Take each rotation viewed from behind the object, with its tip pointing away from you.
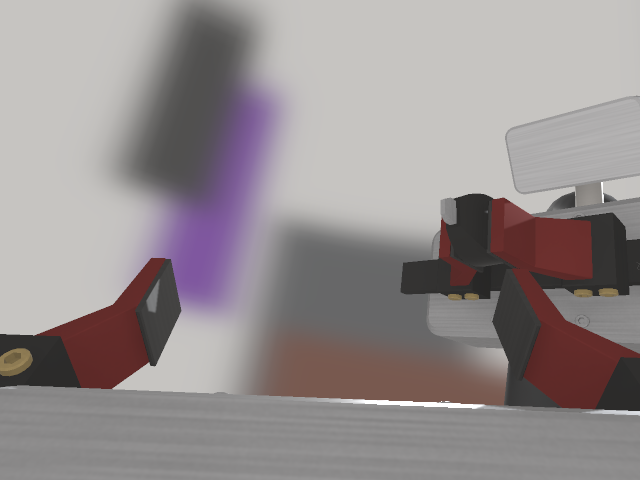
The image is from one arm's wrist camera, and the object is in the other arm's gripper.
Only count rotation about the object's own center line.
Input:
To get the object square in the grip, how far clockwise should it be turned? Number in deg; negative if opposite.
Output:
-5
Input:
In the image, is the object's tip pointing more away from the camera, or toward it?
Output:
Toward
